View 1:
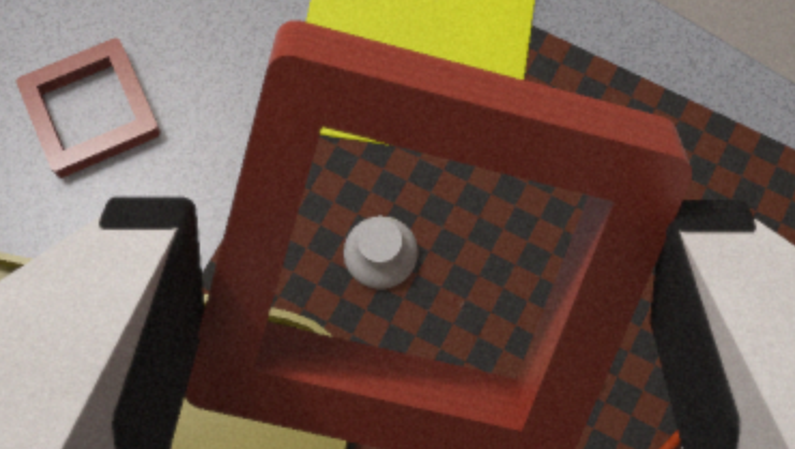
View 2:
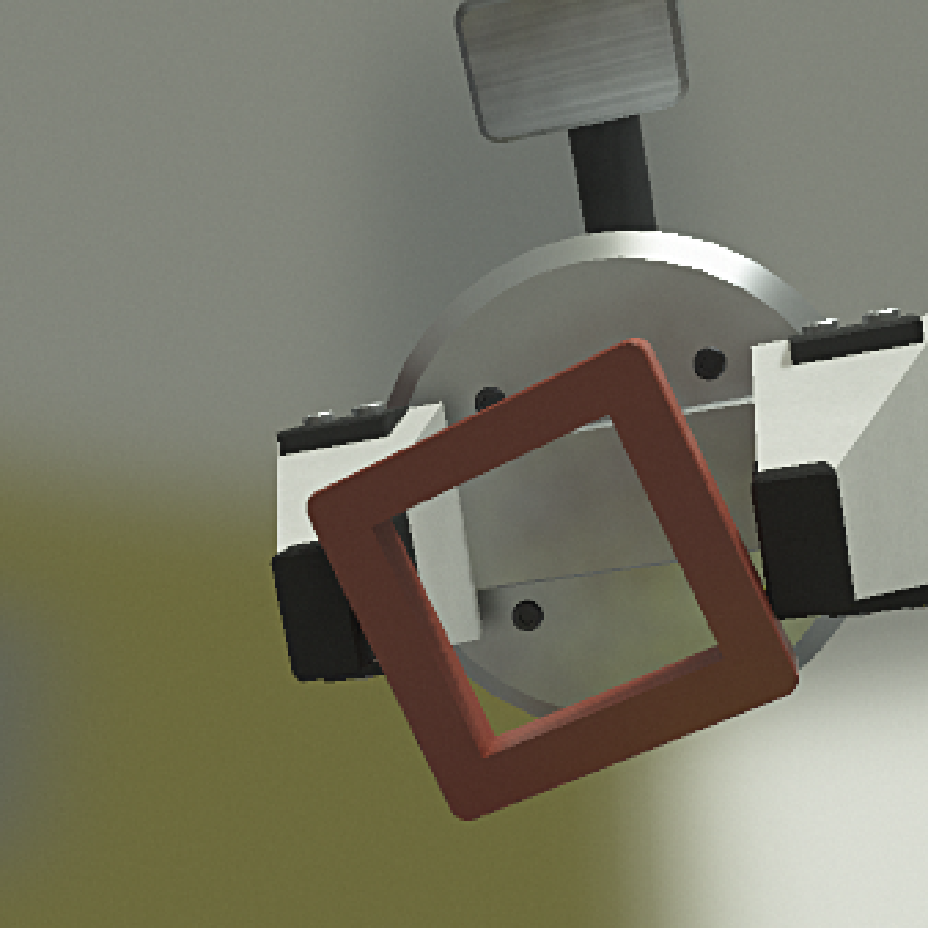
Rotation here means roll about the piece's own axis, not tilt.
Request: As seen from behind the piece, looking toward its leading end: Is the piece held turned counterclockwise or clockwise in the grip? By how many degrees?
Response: Clockwise, 16°
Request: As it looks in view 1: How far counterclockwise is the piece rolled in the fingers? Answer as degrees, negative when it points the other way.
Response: -16
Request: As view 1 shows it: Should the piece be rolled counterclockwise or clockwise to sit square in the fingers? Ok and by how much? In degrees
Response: Counterclockwise, 16°
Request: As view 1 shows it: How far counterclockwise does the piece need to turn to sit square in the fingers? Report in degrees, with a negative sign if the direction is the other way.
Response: 16
